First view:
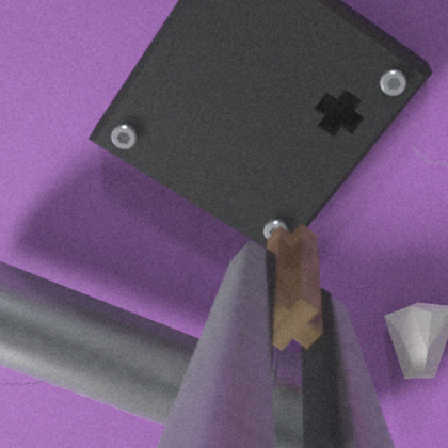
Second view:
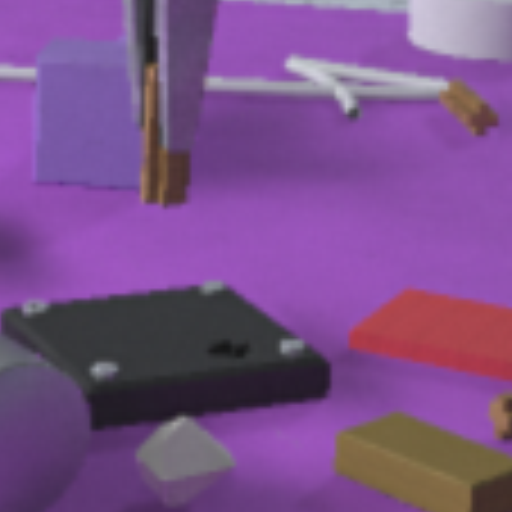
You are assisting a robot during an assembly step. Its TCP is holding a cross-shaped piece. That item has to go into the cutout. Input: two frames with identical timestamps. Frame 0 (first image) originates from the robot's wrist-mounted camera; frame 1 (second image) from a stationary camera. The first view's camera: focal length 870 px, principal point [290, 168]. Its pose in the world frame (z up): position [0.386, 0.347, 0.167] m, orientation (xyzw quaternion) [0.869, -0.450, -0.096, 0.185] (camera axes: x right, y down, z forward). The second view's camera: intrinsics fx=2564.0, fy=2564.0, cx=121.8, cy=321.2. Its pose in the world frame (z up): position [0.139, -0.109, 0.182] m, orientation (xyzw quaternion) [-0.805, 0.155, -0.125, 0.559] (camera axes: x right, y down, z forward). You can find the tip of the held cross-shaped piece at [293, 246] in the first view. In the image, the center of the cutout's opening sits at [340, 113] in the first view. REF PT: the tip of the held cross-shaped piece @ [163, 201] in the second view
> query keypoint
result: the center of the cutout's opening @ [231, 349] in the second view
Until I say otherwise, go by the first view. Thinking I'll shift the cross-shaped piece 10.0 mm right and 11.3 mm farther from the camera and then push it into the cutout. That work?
Not yet. That move goes the wrong way. Swing the cross-shaped piece's tail end 3.6° farther from the camera, pivoting on its tip. Turn it 3.9° counterclockwise, as seen from its tail end. Shift the cross-shaped piece 10.0 mm right and 11.3 mm closer to the camera. Then slide it straight in.
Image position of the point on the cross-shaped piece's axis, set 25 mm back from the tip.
[292, 323]
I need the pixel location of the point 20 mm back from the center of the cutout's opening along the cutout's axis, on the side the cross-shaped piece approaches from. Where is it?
[346, 154]
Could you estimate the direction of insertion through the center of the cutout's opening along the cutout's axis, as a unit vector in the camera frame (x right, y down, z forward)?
[0.00, -0.41, 0.91]
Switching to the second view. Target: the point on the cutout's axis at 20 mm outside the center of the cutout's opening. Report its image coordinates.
[235, 250]
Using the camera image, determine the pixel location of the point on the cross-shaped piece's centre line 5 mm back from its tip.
[165, 175]
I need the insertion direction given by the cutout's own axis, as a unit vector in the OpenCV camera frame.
[-0.03, 0.94, 0.34]
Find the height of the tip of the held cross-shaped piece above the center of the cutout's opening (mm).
31.0 mm
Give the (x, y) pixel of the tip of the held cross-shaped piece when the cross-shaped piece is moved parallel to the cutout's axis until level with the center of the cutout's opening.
[158, 357]
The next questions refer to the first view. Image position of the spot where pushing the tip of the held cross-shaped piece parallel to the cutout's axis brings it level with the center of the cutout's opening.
[292, 169]
